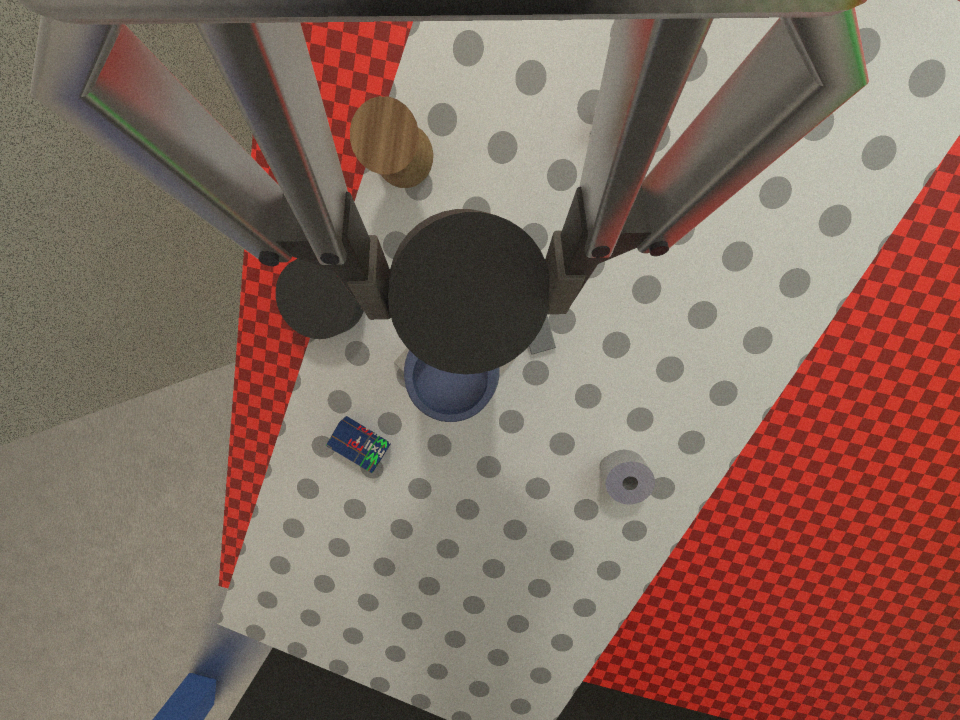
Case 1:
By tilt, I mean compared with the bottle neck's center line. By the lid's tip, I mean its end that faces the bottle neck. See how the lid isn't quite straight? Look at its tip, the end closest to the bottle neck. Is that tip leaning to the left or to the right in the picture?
Left
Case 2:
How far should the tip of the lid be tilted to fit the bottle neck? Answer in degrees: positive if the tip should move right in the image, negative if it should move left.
+9.8°
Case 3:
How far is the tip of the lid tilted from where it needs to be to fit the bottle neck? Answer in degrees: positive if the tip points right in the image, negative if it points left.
-9.8°
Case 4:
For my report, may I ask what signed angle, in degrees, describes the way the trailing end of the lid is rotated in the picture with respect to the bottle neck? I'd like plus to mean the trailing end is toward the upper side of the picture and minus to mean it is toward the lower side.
-16.2°
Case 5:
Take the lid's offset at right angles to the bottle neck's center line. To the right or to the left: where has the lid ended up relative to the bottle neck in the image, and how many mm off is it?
To the right, 7.5 mm
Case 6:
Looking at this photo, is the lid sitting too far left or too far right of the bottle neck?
It's sitting too far right.
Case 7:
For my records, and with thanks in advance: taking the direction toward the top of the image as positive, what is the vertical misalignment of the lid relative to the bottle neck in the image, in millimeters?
+43.2 mm
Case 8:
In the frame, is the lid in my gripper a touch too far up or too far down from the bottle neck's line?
up
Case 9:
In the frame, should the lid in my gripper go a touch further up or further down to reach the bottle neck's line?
down
